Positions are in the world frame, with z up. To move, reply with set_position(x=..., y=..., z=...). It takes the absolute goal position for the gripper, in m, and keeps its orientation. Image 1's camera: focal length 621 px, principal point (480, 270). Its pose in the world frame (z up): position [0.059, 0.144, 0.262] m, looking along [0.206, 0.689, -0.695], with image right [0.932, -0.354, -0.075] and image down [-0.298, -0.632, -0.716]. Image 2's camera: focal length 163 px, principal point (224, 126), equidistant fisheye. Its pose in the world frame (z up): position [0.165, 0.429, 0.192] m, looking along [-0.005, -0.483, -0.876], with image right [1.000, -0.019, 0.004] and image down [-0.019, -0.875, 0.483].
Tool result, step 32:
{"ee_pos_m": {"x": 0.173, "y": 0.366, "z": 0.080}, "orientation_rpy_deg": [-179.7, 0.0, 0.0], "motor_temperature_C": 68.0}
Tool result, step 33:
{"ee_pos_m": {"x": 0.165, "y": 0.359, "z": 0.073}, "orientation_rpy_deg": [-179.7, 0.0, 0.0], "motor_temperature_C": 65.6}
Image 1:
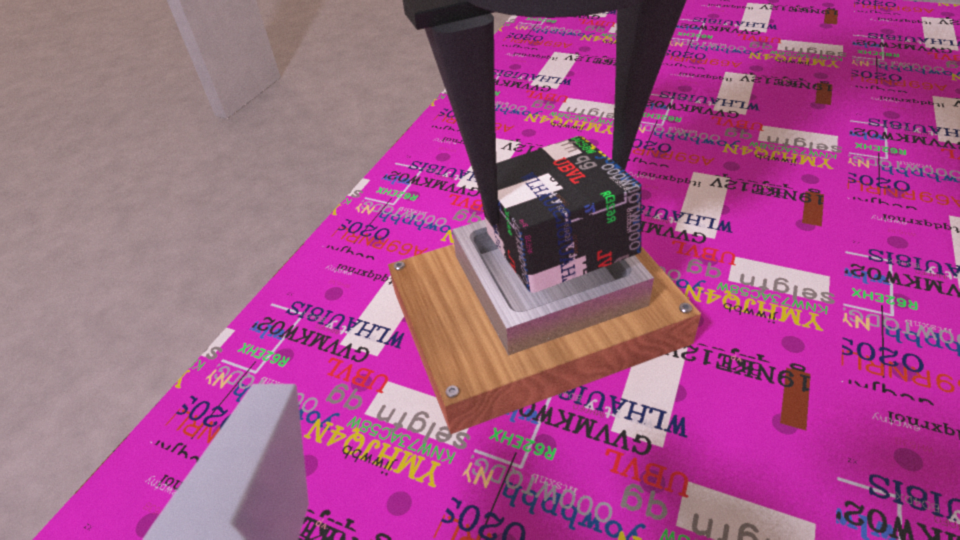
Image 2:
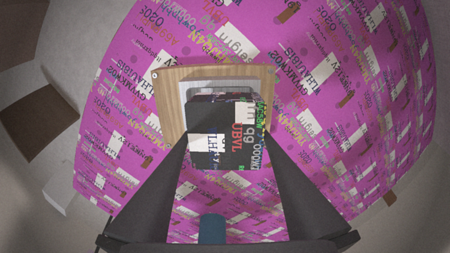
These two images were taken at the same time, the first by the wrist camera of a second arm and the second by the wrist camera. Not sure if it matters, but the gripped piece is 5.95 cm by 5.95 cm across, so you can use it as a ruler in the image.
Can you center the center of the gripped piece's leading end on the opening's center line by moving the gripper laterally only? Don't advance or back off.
set_position(x=0.158, y=0.361, z=0.073)
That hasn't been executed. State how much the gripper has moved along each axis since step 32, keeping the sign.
{"x": -0.008, "y": -0.007, "z": -0.007}
